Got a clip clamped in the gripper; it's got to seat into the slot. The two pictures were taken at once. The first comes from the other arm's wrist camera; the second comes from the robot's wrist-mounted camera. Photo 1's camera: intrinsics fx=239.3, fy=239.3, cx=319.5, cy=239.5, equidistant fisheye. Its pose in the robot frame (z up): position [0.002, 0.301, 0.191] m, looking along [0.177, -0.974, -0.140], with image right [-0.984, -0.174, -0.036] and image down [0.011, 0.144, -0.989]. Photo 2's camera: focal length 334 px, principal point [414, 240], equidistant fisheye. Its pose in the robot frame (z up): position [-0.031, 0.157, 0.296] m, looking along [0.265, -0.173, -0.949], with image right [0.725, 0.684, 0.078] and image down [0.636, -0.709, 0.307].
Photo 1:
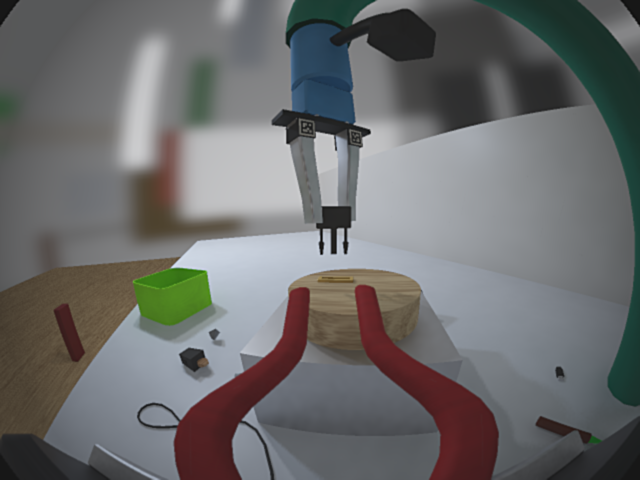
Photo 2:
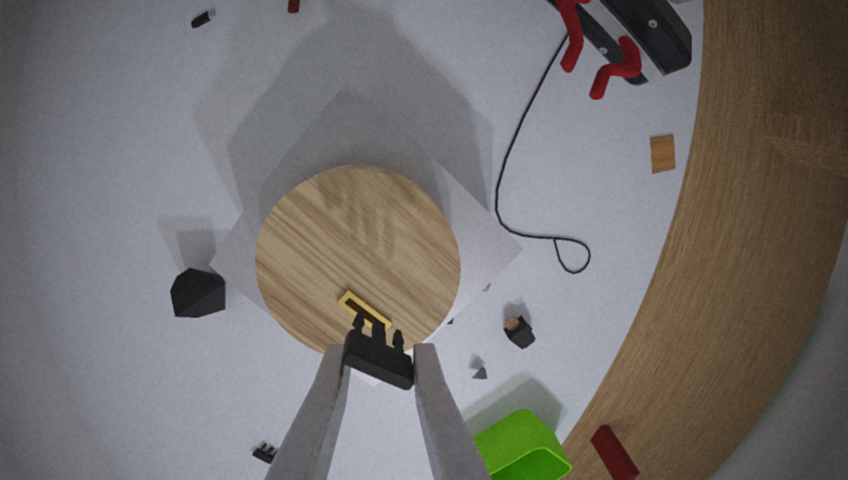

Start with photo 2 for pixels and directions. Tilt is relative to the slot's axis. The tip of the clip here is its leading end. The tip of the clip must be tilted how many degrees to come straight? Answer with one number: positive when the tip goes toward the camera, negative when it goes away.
+5.1°

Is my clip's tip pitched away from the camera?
Yes.

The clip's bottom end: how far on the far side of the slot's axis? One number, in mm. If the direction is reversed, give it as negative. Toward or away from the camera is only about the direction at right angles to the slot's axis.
-11.0

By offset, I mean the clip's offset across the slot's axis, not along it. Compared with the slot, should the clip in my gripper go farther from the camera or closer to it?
It should go farther from the camera.

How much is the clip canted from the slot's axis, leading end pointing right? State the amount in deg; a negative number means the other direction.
-0.9

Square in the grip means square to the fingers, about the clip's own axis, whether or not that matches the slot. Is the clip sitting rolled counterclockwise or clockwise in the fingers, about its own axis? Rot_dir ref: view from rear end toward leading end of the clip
clockwise

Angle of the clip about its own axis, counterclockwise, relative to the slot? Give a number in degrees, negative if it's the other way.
11.8

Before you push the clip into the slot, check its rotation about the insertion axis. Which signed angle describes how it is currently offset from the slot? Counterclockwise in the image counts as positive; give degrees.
+11.8°

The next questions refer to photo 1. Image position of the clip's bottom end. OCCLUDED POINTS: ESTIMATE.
[333, 254]

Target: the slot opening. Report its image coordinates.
[335, 278]

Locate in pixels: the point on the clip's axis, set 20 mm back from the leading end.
[333, 232]

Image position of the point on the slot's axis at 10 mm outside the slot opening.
[335, 268]

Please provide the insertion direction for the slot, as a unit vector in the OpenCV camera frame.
[0.04, 0.99, 0.14]

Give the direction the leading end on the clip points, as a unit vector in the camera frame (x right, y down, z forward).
[0.01, 0.97, 0.22]

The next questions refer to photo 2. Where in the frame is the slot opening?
[364, 313]

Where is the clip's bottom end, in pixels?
[378, 323]

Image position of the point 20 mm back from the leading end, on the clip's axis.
[378, 343]

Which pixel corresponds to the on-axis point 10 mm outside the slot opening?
[364, 322]

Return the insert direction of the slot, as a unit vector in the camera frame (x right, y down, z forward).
[-0.08, -0.31, 0.95]

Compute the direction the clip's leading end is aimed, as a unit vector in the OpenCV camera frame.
[-0.10, -0.22, 0.97]

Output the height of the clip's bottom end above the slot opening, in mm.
27.6

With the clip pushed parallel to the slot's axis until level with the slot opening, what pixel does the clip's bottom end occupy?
[379, 299]

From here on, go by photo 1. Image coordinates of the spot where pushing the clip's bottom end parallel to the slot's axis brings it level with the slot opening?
[334, 282]

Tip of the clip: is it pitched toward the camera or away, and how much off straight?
Away, 4.8°
